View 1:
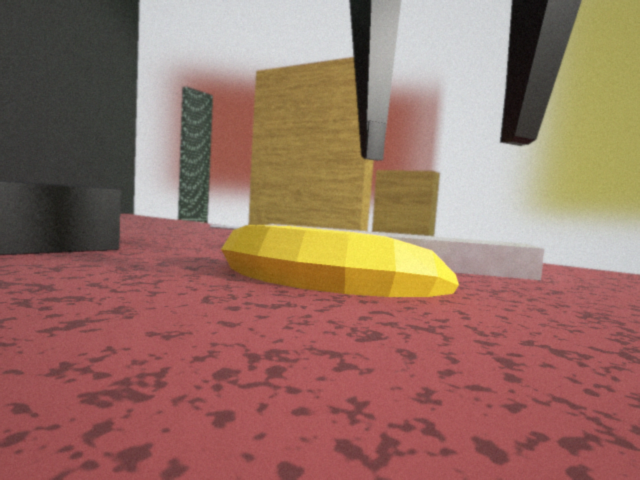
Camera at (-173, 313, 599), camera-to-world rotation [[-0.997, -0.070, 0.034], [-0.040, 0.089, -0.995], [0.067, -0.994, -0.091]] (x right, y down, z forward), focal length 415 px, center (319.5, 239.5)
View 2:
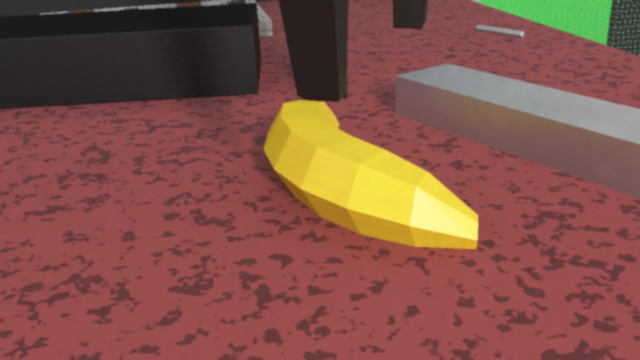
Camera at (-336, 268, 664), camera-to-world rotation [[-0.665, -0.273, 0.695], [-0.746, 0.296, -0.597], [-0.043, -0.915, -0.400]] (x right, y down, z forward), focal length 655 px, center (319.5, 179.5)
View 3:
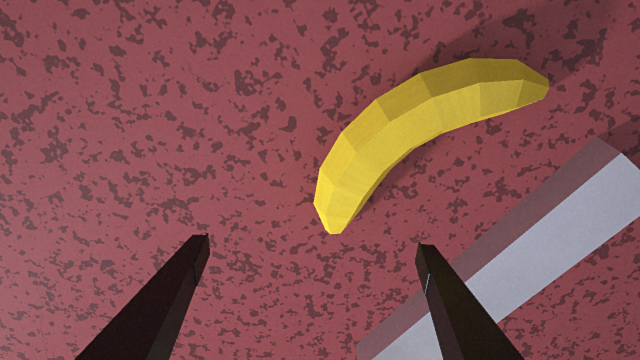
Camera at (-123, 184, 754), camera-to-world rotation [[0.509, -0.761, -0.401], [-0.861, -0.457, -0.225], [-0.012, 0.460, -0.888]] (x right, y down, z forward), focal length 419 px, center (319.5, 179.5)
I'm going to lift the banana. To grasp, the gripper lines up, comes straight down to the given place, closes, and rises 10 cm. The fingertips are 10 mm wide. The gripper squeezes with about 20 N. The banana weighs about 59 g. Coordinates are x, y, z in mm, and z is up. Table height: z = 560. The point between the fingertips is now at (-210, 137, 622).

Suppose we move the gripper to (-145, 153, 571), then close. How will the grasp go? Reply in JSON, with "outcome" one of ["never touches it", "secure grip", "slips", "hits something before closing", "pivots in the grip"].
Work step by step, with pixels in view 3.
Open fingertips: (267, 50) and (455, 59)
Their height above the table: 11 mm
Way in: a finger hits the banana at (474, 76).
Answer: {"outcome": "hits something before closing"}
